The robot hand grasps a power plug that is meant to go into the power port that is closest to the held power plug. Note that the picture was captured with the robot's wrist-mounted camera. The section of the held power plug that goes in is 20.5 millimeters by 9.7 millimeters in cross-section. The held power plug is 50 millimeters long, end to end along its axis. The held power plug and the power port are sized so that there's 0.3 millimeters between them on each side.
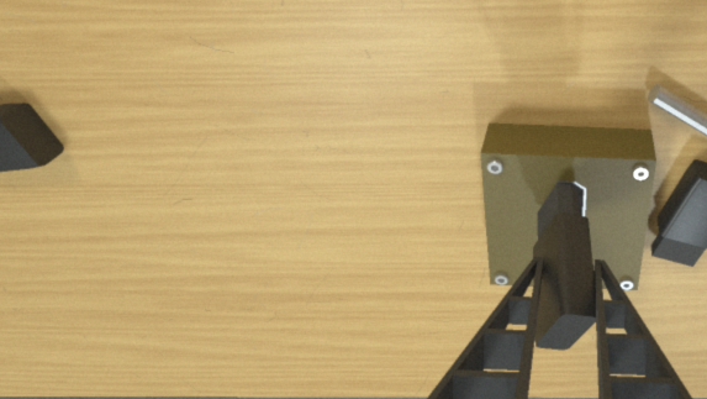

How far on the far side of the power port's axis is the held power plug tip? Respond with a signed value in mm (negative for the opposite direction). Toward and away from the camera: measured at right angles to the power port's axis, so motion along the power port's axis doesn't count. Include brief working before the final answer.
Tip at [558, 199], power port at [570, 202]
Gap along the axis ≈ 2.9 mm
Pushed straight in, it lands at [558, 194]
Its miss has a component of 7.3 px nearer to the camera
Scale that way ≈ 1.85 px/mm
Offset = 7.3 / 1.85 = 3.9 mm
So: -3.9
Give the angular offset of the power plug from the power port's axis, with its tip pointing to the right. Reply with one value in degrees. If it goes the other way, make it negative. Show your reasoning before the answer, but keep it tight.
Tip at [558, 199]
50 mm back along its center line: [565, 332]
If it were straight, that would be at [550, 317]
The difference has a component of 16.2 px to the right
At about 3.18 px/mm, that's 16.2 / 3.18 = 5.1 mm
Its rear end leans asin(5.1 / 50) = 6° that way, so its tip points to the left
So: -6
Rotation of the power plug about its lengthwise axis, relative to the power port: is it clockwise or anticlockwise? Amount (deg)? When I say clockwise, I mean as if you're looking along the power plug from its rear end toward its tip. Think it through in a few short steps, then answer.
Across its tip, its midline runs from [546, 197] to [569, 202]
Matched to the power port, that would run from [545, 200] to [570, 199]
So it's rolled about 22° clockwise
So: 22° clockwise
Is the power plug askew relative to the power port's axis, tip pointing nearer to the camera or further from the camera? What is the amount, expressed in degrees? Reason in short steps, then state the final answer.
If it were straight, the power plug would be seen about 45° from end-on
It's seen about 55° from end-on
Its rear end leans 55 - 45 = 10° further from the camera, so its tip points nearer to the camera
So: 10° nearer
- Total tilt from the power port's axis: 12°
